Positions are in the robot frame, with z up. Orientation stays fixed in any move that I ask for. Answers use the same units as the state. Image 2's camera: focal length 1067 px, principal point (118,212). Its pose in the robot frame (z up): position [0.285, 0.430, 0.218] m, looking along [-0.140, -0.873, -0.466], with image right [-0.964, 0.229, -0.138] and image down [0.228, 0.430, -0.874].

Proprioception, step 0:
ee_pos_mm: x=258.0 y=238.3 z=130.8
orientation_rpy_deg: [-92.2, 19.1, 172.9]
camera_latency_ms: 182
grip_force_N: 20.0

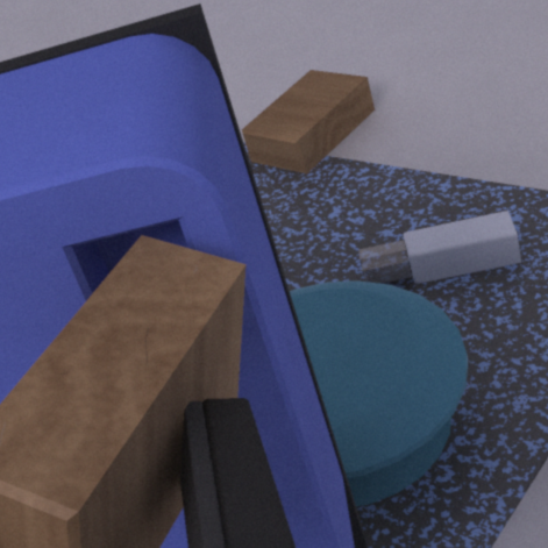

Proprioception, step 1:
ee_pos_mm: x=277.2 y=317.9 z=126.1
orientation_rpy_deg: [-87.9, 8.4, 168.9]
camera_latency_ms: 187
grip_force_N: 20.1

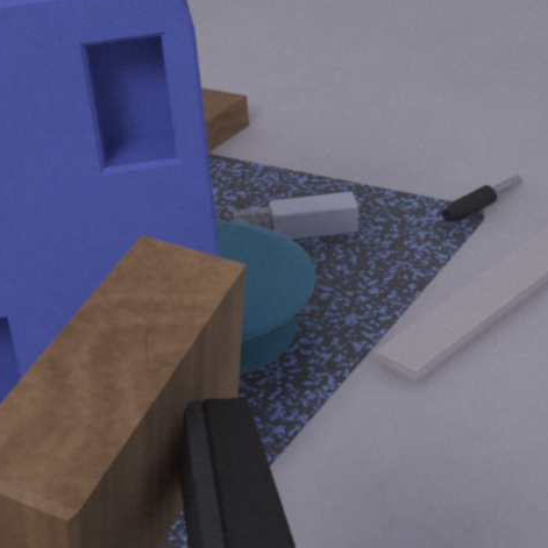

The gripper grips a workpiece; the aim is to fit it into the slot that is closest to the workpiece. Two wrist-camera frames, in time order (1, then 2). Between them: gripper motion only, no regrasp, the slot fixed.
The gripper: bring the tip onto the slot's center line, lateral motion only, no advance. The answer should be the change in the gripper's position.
x=6.1 y=-1.3 z=-0.2

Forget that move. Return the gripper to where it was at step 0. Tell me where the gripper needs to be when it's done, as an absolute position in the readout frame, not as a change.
x=258.0 y=238.3 z=130.8

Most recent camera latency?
187 ms

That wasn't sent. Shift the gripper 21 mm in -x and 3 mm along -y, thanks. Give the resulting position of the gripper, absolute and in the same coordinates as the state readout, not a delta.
x=256.2 y=314.9 z=126.1
